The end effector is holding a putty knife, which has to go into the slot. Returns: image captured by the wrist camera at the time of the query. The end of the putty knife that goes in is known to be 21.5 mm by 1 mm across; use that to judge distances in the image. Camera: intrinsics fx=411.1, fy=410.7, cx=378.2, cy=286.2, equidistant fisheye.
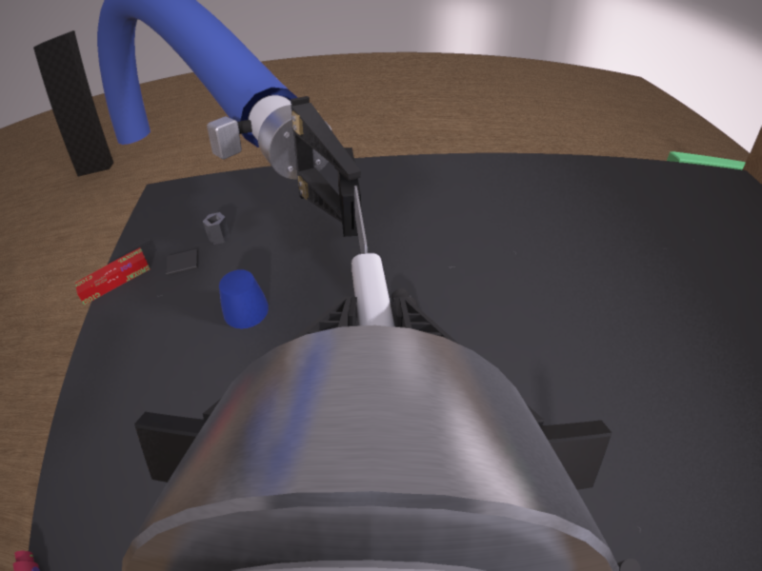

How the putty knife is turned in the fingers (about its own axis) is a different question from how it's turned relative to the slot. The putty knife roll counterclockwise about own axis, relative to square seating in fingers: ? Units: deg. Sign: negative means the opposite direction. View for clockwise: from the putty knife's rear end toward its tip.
0
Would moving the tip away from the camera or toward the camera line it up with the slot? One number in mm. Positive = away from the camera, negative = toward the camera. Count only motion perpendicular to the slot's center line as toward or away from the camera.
24
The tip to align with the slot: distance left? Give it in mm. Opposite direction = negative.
3
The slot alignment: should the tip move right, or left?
Left
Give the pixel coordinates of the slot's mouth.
[352, 215]
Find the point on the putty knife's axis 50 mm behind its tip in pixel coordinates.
[363, 245]
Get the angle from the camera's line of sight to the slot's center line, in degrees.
34 degrees
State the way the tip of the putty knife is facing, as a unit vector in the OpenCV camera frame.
[-0.13, -0.68, 0.72]
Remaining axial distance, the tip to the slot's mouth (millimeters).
14 mm
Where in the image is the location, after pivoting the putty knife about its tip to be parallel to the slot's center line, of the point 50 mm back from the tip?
[363, 245]
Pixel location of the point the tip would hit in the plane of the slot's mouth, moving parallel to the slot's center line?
[353, 183]
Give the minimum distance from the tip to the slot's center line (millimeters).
24 mm
